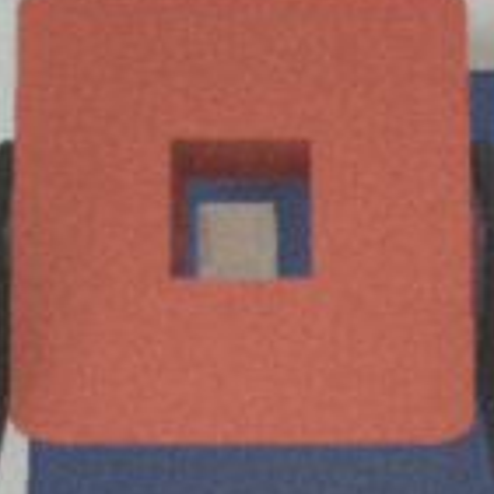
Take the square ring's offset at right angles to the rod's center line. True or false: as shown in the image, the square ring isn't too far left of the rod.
True
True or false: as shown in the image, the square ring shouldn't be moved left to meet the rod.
False
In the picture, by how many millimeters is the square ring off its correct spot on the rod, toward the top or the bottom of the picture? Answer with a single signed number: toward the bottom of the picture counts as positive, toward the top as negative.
+1.3 mm
